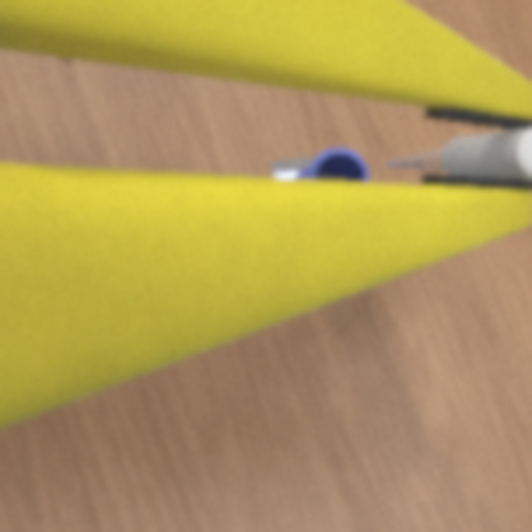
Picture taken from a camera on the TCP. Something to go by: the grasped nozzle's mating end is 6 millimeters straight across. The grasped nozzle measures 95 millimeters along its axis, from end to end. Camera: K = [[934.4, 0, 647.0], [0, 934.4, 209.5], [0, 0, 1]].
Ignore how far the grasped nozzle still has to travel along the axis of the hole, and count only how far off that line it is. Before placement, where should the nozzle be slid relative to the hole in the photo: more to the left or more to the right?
It should be slid more to the left.
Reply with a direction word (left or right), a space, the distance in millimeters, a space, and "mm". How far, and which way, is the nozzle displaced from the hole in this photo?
right 11 mm
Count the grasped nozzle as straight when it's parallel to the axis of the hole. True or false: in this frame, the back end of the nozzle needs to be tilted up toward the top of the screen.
True
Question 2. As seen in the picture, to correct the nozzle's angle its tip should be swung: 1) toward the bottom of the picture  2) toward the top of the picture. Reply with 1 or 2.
1
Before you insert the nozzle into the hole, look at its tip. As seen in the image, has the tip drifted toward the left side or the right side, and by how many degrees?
The left side, 8 degrees
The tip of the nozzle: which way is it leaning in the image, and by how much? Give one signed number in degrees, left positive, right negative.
8°
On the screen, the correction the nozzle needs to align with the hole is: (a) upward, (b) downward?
(b) downward
